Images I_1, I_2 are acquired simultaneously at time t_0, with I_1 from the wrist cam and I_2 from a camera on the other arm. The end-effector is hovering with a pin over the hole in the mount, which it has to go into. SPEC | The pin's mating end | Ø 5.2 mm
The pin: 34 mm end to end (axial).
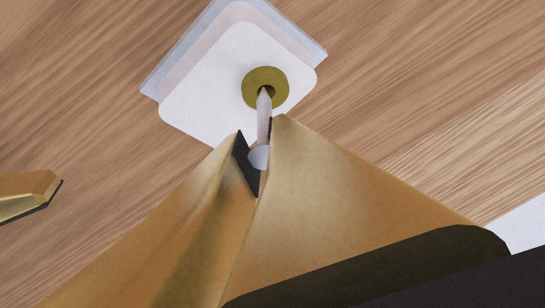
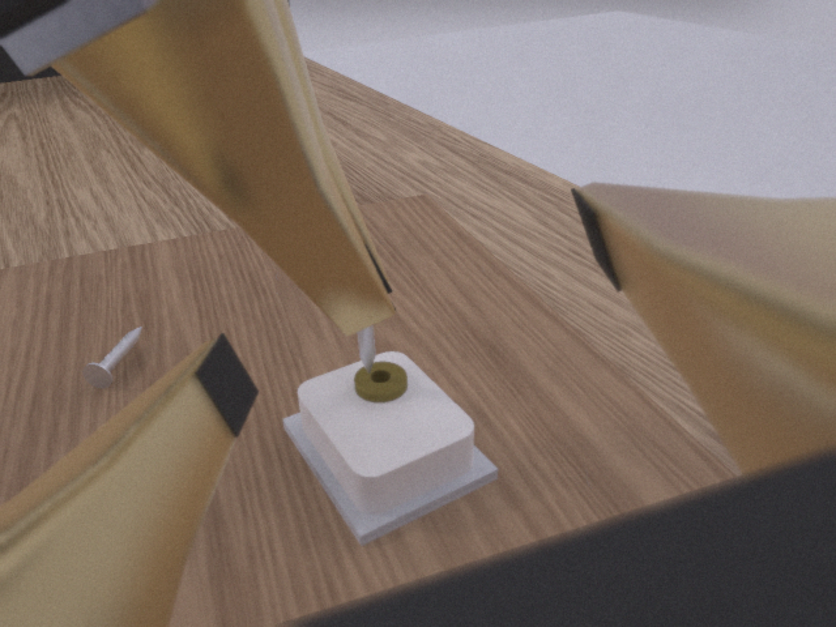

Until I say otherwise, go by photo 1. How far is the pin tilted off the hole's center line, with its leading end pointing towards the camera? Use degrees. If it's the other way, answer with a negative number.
1
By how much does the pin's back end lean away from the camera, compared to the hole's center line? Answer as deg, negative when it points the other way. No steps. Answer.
1
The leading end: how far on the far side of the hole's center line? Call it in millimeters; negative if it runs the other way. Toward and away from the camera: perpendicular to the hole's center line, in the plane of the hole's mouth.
-3.7
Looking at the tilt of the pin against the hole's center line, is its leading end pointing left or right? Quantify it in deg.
7° right
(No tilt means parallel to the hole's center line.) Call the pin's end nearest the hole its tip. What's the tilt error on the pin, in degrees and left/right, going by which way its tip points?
7° right
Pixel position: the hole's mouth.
(266, 92)
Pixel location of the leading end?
(263, 87)
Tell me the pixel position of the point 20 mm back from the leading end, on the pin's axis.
(264, 126)
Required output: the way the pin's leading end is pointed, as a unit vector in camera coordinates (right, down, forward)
[-0.04, -0.73, 0.68]
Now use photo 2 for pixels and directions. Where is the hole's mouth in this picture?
(380, 376)
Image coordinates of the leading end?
(369, 372)
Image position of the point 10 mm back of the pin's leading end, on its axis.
(367, 349)
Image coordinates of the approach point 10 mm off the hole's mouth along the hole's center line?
(379, 351)
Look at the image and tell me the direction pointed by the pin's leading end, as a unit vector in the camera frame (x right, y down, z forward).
[0.01, 0.78, 0.63]
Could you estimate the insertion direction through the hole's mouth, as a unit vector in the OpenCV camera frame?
[0.02, 0.85, 0.53]
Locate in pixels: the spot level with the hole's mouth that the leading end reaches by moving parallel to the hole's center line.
(369, 377)
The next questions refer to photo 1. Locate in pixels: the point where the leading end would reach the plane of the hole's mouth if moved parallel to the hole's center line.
(262, 84)
